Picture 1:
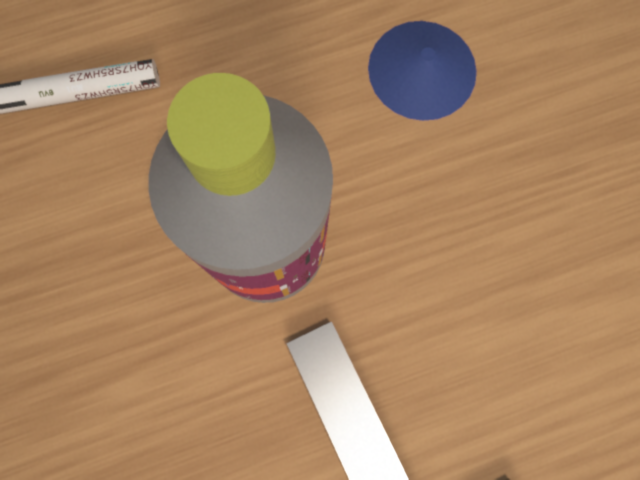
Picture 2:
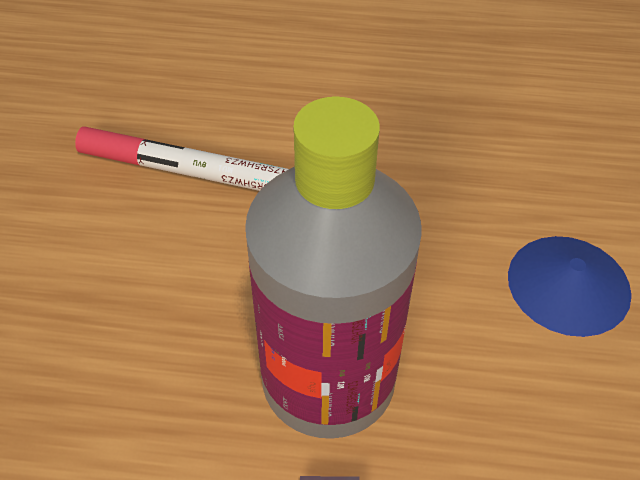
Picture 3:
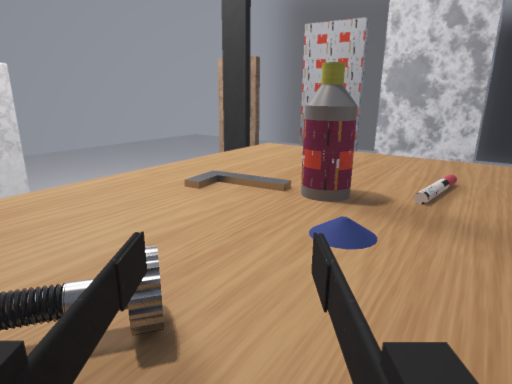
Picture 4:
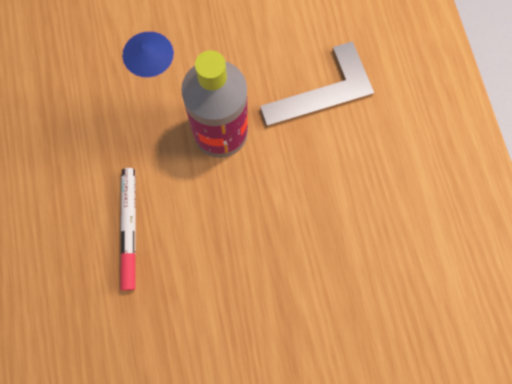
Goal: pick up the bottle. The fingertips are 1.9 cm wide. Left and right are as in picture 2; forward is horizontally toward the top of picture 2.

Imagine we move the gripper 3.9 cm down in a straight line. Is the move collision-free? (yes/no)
yes
